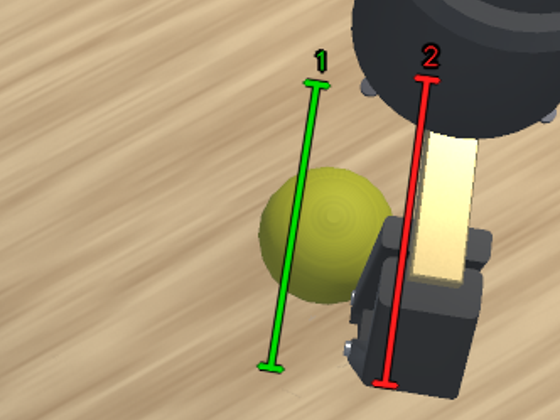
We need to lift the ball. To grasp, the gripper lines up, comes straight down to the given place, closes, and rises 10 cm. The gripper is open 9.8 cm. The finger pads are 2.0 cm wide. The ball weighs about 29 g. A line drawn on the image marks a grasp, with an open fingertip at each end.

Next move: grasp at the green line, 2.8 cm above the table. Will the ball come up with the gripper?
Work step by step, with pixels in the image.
Open fingertips: [270, 367] and [316, 84]
Way in: clear.
The fingers overlap it by 1.8 cm from their tips.
Width at the pads: 4.2 cm
Once gripped, the pads press on it about 10° from head-on.
Weight: about 29 g
Center of mass: [326, 235], 1.1 cm horizontally from the middle of where it's gripped
The pads can hold that.
Answer: Yes.
